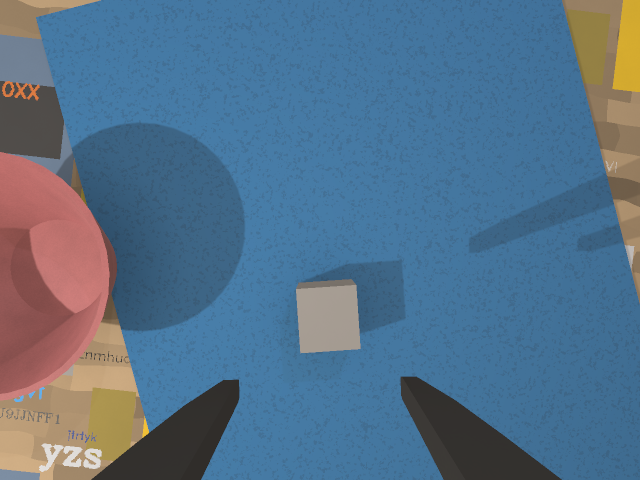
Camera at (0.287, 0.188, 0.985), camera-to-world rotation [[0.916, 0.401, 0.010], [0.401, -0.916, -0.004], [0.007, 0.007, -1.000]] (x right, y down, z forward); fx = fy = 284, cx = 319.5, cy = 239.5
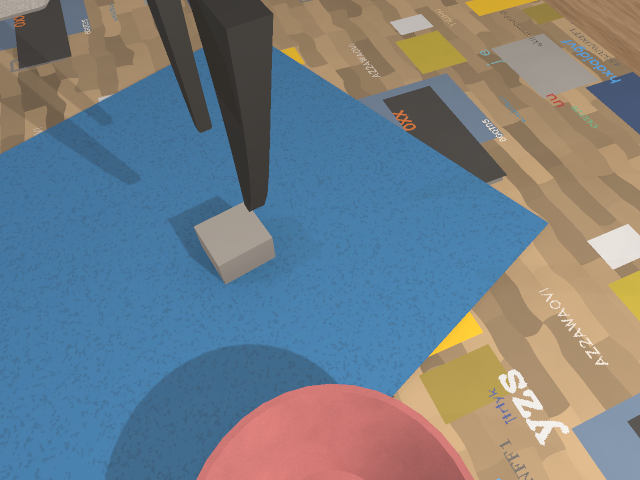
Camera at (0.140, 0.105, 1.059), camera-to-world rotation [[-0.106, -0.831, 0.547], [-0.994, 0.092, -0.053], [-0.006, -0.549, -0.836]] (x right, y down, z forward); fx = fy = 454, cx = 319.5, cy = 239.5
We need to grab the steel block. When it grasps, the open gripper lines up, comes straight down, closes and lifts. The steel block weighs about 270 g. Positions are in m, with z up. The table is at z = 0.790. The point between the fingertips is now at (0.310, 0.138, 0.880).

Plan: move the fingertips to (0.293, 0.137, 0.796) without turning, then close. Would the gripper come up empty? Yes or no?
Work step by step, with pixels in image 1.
Open fingertips: (249, 312) and (339, 310)
Their height above the table: 0.006 m
Way in: a finger hits the steel block at (342, 312).
Answer: Yes

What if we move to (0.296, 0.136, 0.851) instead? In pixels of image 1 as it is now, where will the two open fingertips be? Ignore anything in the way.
(227, 347) and (354, 345)

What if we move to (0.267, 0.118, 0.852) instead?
(154, 358) and (282, 356)
